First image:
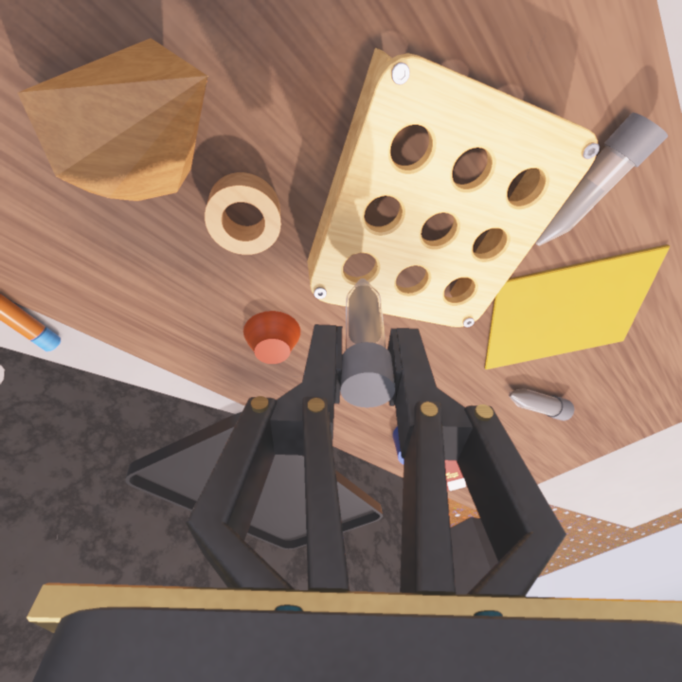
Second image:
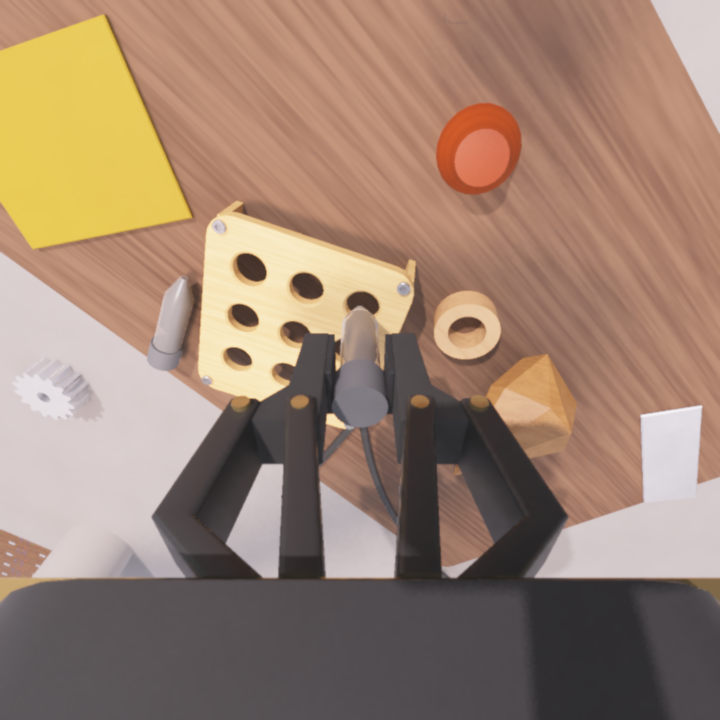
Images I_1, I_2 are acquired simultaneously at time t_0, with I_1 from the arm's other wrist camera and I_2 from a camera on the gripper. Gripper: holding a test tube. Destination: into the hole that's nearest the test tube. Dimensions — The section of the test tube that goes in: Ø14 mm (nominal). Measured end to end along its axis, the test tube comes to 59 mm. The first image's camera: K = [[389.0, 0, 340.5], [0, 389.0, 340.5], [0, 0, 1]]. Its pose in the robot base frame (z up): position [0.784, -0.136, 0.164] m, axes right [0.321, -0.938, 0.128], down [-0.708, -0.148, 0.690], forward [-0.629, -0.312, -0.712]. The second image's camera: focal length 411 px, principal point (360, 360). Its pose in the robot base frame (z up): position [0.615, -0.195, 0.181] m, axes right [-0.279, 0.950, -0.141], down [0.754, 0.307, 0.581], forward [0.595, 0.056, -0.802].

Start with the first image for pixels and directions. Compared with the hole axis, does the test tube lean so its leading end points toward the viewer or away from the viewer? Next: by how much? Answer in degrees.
Away, 3°

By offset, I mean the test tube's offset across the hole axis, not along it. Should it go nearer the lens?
Yes

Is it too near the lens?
No

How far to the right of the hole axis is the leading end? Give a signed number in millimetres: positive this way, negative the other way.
-0.7

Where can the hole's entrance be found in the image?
(360, 269)

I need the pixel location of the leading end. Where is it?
(362, 281)

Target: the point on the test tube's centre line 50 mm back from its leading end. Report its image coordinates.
(366, 369)

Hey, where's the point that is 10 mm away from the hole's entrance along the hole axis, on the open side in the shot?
(364, 283)

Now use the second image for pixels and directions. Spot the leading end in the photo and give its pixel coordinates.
(359, 309)

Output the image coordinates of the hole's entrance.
(361, 308)

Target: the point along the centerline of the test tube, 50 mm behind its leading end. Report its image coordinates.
(359, 387)

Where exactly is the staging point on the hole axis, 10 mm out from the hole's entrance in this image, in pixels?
(358, 320)

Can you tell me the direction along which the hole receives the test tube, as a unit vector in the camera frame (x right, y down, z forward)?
[0.14, -0.58, 0.80]

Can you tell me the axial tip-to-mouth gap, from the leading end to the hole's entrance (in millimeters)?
5.6 mm

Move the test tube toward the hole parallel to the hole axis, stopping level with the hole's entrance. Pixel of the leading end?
(361, 303)

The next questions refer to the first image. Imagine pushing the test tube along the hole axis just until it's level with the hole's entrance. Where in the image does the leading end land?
(360, 274)

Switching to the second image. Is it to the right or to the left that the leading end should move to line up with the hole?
Right

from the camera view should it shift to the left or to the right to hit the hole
to the right

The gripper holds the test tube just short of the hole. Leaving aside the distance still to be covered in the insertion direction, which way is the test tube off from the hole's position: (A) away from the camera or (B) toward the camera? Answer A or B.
B
